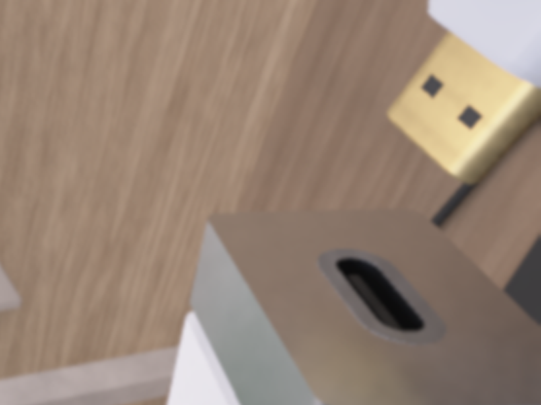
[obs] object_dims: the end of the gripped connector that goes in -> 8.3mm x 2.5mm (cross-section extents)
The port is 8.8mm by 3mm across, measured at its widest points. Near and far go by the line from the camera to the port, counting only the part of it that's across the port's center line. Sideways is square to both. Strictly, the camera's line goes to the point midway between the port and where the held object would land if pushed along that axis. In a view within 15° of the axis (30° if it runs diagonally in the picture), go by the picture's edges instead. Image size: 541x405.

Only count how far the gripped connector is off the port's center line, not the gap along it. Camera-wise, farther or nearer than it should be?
Farther
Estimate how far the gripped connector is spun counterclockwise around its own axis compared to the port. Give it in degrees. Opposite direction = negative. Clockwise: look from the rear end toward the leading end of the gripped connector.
11.6
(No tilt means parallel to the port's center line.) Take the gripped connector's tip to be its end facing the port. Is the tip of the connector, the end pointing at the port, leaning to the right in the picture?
No
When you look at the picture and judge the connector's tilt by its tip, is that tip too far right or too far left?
The tip is too far left.
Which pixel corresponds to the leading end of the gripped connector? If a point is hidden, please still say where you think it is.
[429, 147]
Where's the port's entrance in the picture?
[377, 293]
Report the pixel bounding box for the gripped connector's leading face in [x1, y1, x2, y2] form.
[384, 113, 476, 186]
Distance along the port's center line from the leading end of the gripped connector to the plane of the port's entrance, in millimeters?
9 mm
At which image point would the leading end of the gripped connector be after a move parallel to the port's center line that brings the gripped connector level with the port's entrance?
[388, 259]
